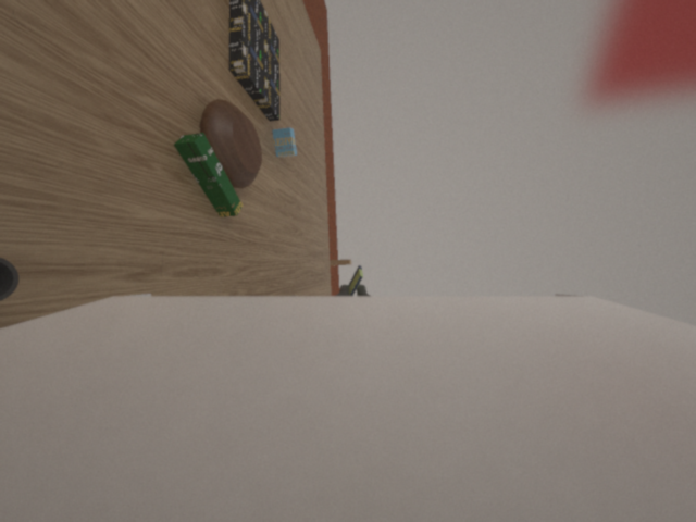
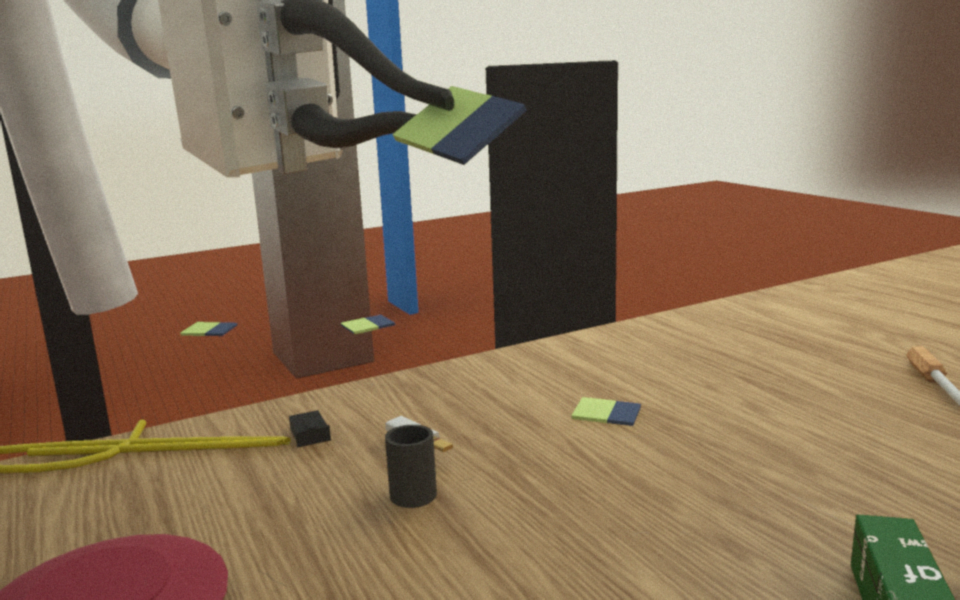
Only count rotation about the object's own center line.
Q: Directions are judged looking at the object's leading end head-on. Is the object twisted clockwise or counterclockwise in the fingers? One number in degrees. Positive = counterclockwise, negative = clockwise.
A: +27
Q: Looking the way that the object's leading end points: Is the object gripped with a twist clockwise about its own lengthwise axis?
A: yes
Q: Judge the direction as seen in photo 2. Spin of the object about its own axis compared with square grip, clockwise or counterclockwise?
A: counterclockwise
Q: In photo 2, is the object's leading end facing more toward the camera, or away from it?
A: toward
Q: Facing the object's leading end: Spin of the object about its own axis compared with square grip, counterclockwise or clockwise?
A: counterclockwise
